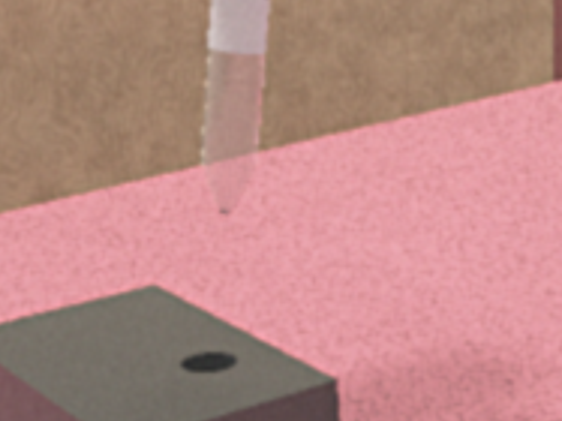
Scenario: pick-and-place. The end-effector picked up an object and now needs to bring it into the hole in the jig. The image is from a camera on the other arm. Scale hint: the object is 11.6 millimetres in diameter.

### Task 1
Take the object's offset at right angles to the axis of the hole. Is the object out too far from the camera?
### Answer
Yes
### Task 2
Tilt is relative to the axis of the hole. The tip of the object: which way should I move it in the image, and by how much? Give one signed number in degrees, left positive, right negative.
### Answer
-9°
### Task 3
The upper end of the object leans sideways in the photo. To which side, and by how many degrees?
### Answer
Right, 9°
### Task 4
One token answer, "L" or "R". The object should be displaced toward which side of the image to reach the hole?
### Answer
L
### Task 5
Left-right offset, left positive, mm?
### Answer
-6.6 mm
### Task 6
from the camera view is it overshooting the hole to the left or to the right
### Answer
to the right
